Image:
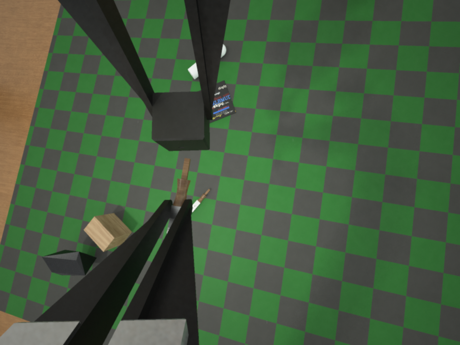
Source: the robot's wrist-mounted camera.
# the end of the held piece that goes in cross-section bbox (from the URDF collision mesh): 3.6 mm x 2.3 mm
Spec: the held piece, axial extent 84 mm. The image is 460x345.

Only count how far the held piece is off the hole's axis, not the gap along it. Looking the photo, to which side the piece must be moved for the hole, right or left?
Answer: Left
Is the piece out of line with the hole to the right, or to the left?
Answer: right
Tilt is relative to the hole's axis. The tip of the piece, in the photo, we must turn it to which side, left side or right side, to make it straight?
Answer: left
